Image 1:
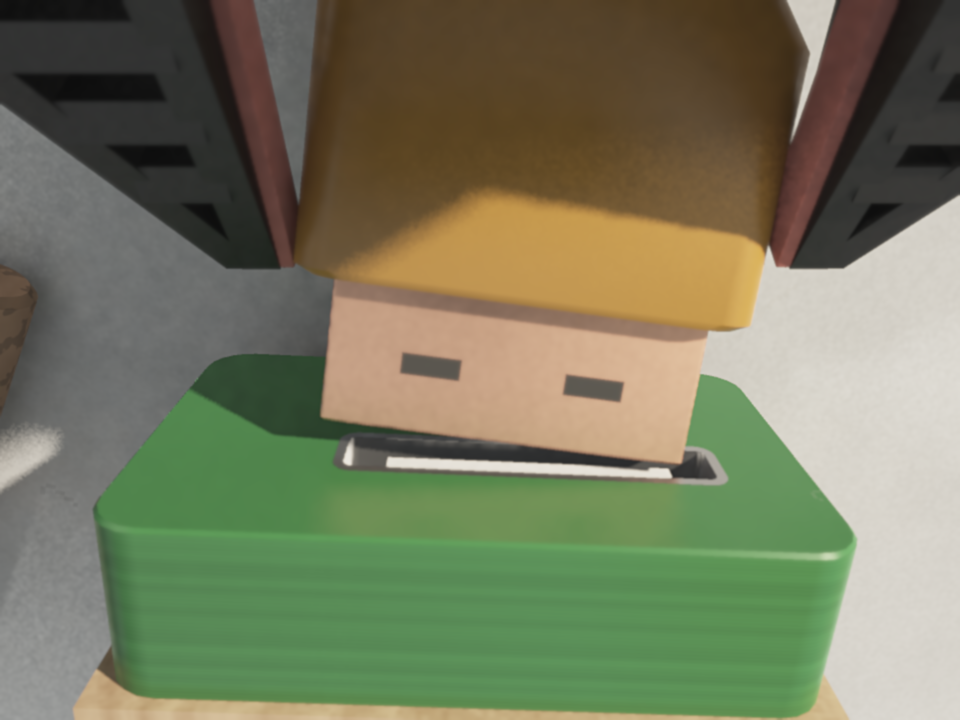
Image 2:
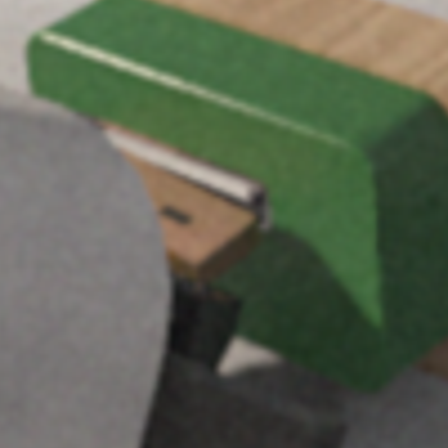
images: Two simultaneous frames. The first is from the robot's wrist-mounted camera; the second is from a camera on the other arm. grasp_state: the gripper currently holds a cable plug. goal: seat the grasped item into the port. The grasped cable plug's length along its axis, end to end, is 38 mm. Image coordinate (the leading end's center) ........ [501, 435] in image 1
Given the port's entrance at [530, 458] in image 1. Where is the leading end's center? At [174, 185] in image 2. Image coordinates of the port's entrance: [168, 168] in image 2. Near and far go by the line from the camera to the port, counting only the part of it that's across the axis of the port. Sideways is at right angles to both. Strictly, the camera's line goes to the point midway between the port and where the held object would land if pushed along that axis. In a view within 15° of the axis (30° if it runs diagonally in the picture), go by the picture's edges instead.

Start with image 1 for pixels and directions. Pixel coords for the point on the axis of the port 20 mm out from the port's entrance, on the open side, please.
[550, 216]

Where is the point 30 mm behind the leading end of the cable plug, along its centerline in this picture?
[560, 52]

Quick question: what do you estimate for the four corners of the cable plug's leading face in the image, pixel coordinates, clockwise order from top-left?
[327, 405], [669, 449], [681, 466], [319, 419]

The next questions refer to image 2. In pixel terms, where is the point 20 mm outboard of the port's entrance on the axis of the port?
[51, 243]

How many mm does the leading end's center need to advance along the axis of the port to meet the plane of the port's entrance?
1.7 mm

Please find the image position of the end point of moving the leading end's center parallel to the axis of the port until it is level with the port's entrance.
[184, 179]

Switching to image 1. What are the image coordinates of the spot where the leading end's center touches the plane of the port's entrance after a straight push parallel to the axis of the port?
[500, 453]

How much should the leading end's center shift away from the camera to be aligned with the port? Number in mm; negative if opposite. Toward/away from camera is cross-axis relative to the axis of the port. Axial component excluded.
-0.5

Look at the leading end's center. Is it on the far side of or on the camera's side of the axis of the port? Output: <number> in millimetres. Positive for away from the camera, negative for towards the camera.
+0.5

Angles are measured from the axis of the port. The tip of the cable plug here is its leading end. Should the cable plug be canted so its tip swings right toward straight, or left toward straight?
Right

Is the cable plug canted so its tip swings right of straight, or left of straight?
Left

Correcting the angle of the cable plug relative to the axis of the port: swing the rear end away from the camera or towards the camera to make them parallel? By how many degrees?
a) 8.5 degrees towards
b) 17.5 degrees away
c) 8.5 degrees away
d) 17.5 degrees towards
a

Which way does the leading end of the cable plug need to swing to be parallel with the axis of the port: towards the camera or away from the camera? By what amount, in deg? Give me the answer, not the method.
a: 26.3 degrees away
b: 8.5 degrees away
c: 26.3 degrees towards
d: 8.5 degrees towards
b

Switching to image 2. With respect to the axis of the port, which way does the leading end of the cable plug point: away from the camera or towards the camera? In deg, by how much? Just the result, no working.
Towards, 9.2 degrees

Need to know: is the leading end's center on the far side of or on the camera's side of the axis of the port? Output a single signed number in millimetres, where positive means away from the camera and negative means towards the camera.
-1.4

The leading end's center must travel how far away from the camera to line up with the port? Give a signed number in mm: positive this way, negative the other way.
+1.4
